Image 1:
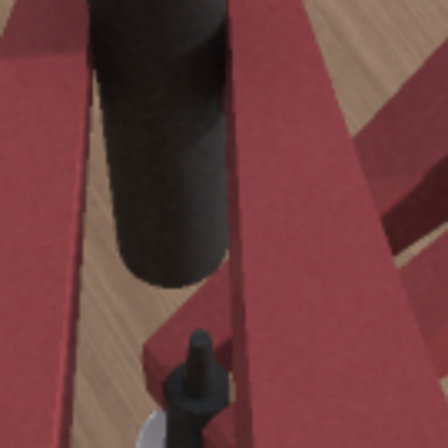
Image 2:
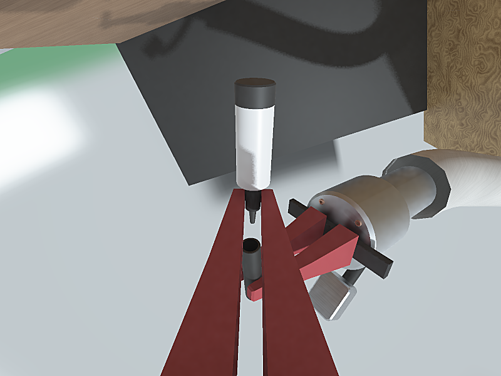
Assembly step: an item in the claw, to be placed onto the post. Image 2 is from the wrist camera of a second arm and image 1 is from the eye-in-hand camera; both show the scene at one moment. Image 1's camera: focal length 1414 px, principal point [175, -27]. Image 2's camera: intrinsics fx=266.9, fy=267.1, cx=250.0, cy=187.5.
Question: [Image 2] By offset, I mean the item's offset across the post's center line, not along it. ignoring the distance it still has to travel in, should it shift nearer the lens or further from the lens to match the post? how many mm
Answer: nearer the lens, 3.3 mm

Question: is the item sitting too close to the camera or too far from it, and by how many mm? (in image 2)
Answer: too far from the camera, 3.3 mm

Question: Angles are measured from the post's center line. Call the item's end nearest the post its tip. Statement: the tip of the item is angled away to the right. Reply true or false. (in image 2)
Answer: false

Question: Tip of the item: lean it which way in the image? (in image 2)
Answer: Right

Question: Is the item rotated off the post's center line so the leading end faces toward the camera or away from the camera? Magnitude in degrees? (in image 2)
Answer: 6° toward

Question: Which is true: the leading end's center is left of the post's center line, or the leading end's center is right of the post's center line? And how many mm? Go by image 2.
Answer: 1.0 mm left

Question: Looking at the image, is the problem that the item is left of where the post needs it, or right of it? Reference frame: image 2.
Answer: It's left of it.
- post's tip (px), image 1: [200, 338]
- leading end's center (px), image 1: [173, 240]
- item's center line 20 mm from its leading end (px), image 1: [165, 126]
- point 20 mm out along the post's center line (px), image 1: [203, 227]
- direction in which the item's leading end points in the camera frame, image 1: [0.04, 0.68, 0.73]
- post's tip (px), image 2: [252, 222]
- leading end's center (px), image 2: [250, 245]
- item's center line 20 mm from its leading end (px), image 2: [251, 266]
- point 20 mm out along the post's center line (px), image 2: [251, 250]
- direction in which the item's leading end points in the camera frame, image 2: [-0.05, -0.79, -0.61]
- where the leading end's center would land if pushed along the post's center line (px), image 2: [250, 218]
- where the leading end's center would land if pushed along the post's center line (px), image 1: [172, 347]
